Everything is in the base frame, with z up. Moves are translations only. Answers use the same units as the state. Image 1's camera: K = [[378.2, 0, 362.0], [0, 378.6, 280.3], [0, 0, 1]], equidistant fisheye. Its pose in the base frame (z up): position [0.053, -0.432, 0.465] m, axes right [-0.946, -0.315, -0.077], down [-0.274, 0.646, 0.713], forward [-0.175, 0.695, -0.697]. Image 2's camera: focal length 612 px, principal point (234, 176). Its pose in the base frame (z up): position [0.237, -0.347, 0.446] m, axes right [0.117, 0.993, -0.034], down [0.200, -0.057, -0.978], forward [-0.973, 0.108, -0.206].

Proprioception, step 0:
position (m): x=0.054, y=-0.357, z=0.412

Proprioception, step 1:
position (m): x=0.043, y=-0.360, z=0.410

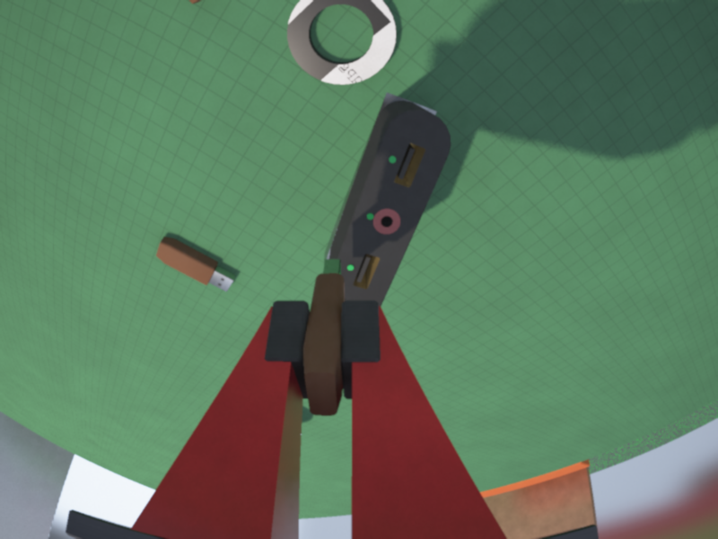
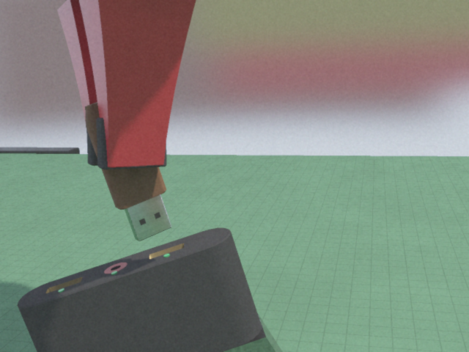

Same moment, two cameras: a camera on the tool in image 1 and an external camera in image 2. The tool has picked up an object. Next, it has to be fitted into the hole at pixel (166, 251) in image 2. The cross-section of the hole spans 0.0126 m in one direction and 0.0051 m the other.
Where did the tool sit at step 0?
x=0.054, y=-0.357, z=0.412
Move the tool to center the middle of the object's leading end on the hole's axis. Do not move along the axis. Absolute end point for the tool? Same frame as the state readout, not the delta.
x=0.032, y=-0.359, z=0.410
